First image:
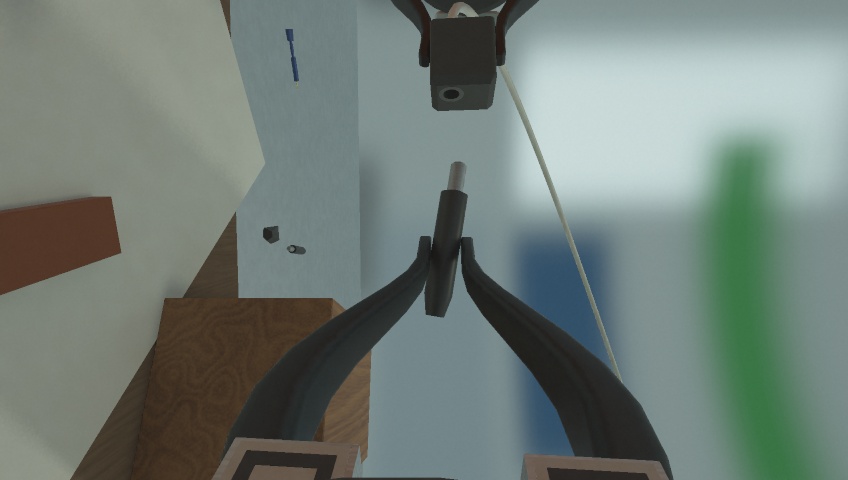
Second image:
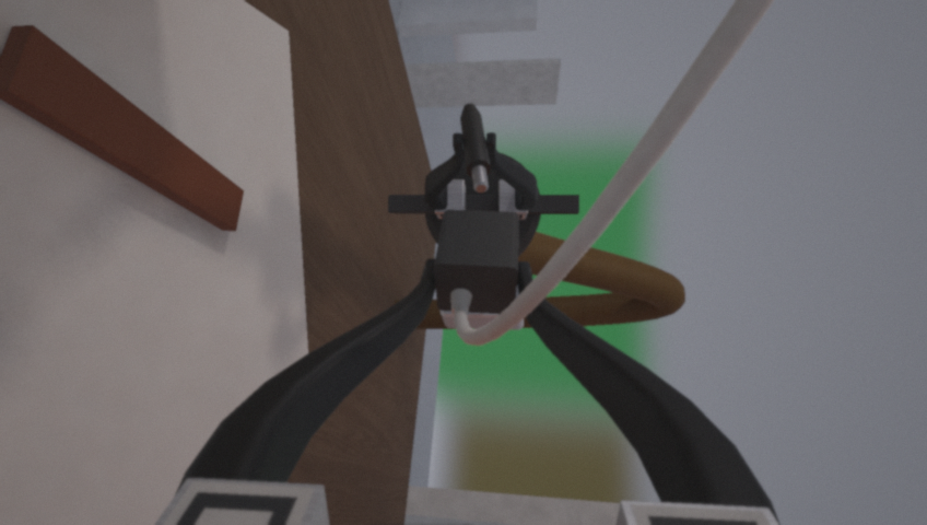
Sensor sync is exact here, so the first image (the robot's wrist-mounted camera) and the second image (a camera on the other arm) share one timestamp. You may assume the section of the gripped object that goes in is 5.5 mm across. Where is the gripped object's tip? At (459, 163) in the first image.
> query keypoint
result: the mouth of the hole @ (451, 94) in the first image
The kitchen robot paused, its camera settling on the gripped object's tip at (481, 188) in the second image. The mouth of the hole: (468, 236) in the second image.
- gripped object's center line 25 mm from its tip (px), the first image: (447, 234)
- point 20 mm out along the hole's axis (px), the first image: (451, 144)
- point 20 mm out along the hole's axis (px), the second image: (473, 199)
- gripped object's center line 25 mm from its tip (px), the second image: (475, 147)
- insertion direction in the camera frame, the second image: [-0.10, 0.72, -0.69]
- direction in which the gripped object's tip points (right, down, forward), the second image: [0.07, 0.78, -0.62]
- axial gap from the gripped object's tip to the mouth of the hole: 27.5 mm
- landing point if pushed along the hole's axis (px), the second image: (476, 238)
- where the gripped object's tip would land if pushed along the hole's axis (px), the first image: (458, 92)

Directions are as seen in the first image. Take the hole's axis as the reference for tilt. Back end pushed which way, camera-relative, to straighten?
Toward the camera.

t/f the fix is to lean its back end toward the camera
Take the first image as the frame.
true

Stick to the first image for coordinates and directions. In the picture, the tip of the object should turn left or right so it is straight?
left

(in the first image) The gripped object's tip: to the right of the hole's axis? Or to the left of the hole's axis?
right

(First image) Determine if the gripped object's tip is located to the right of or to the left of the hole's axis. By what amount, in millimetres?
2.5 mm right

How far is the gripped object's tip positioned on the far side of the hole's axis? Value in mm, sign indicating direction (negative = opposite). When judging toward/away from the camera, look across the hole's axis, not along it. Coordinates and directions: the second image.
0.5
